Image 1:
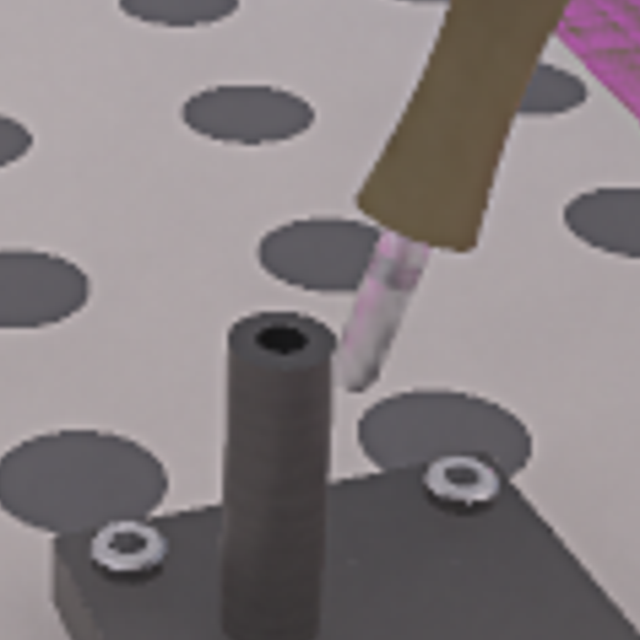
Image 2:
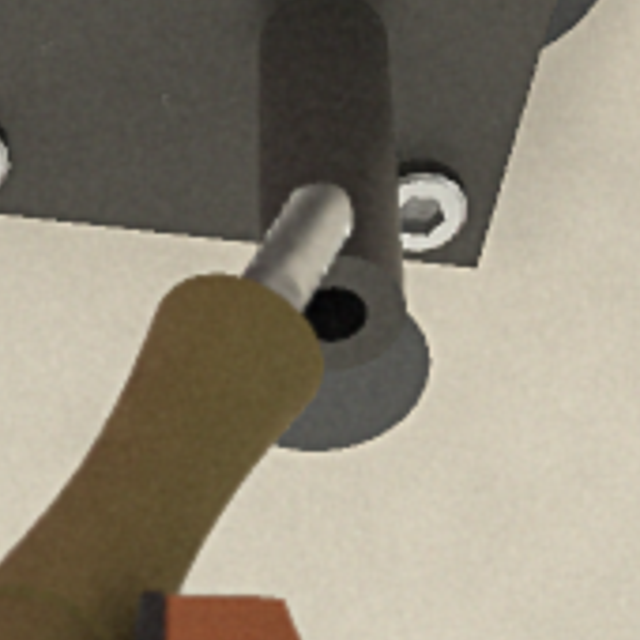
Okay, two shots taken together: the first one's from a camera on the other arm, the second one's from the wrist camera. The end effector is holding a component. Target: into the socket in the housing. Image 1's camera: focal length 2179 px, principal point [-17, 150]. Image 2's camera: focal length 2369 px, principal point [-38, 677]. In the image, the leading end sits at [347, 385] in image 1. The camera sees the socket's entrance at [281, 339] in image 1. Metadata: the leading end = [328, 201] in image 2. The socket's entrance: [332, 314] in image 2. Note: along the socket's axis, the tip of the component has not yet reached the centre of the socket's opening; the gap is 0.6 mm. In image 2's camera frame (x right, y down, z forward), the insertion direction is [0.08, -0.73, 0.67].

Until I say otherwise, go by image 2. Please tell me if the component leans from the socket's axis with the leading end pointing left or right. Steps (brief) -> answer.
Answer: Leading end at [328, 201]
30 mm back along its center line: [117, 544]
If it were straight, that would be at [341, 578]
The difference has a component of 223.6 px left
At about 20.93 px/mm, that's 223.6 / 20.93 = 10.7 mm
Its tail end leans asin(10.7 / 30) = 21° that way, so its leading end points right
Answer: right
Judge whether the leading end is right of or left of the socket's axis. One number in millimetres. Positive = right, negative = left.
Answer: 0.0
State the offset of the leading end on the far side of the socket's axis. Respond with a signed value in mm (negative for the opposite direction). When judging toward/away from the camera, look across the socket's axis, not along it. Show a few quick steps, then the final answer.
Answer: Image 2: leading end at [328, 201], socket at [332, 314]
Image 1: leading end at [347, 385], socket at [281, 339]
Let g be the gap along the axis, d the offset away from image 2's camera, and s the offset to the right in image 2
s ≈ 0.0 mm
In image 2 it looks -6.3 mm out along the axis: 0.62 g + 0.78 d = -6.3
In image 1 it looks -3.2 mm out along the axis: 0.84 g + 0.43 d - 0.32 s = -3.2
Solving: g = 0.5 mm, d = -8.5 mm
Answer: -8.5
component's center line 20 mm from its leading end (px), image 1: [445, 149]
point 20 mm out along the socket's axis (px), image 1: [291, 115]
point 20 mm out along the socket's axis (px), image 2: [340, 551]
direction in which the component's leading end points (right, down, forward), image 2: [0.43, -0.67, 0.60]
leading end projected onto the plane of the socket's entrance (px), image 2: [327, 195]
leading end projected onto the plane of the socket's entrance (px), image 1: [347, 391]
